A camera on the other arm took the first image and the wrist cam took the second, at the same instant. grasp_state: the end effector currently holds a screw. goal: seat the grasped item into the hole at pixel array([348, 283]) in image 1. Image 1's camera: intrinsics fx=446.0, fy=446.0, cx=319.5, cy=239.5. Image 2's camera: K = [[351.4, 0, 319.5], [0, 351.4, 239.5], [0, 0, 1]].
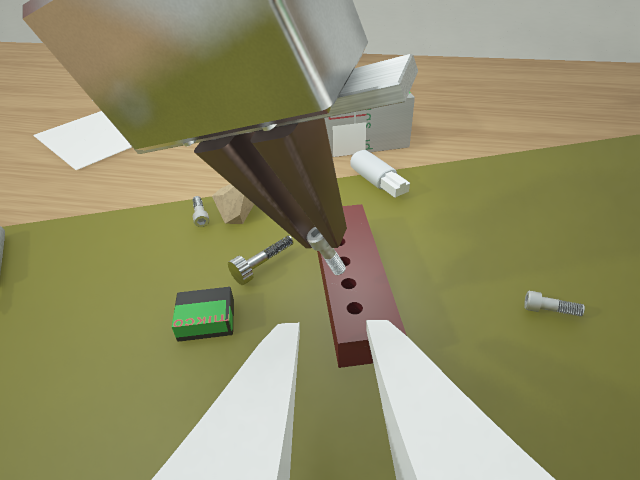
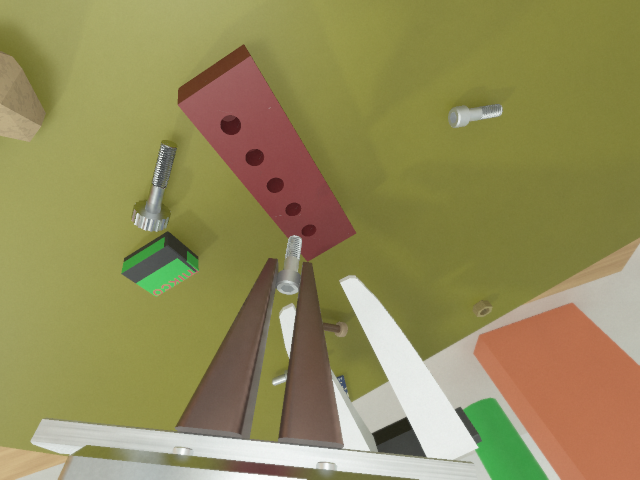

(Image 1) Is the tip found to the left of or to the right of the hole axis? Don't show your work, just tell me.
left
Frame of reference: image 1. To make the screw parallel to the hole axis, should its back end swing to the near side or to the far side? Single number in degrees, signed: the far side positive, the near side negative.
3
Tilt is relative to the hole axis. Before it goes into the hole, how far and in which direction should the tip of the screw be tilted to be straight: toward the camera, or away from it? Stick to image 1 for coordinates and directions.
3° toward the camera
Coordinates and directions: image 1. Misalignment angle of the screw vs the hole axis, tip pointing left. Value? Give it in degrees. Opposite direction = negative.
-22
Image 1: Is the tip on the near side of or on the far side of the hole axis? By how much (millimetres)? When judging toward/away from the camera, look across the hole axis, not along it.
near side, 4.8 mm
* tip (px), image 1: (339, 270)
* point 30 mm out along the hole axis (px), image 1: (349, 234)
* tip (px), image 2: (295, 239)
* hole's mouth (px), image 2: (293, 209)
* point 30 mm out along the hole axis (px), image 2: (311, 254)
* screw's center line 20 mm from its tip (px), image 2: (289, 279)
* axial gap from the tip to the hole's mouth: 13.4 mm
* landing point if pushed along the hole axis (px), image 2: (288, 220)
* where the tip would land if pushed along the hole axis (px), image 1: (339, 291)
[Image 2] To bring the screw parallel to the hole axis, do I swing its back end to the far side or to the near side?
near side
